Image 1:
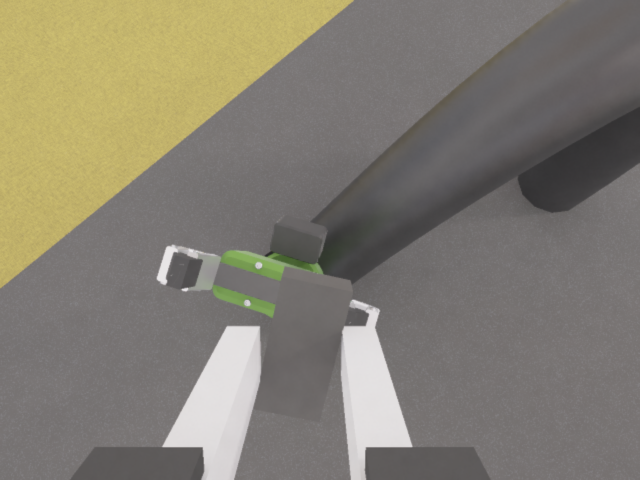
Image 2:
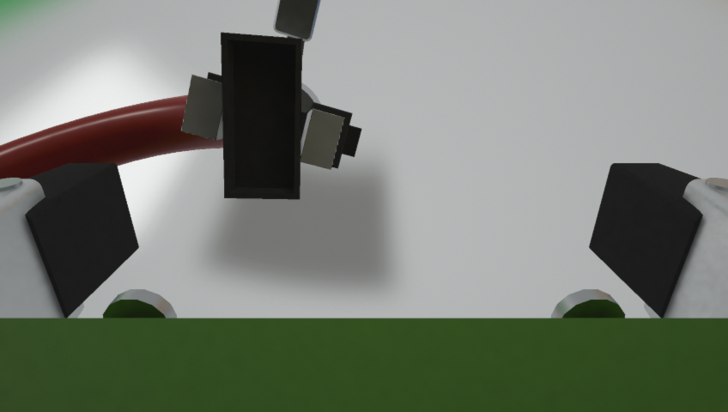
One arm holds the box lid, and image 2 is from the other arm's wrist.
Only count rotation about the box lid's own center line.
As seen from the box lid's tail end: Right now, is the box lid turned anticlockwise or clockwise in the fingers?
Clockwise
